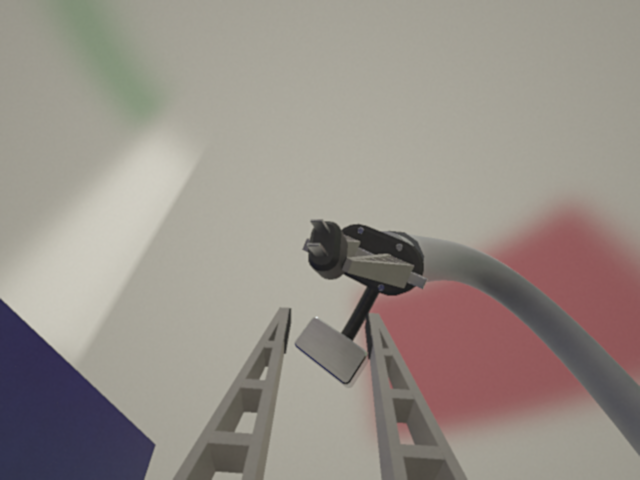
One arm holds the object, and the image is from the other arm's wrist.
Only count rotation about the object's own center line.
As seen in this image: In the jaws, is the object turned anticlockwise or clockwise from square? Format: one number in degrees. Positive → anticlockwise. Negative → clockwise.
25
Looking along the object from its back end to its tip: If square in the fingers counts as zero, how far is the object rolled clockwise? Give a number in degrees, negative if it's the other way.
25
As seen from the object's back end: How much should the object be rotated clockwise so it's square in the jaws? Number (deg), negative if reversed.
-25
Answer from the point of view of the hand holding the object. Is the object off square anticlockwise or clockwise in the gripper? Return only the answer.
Clockwise
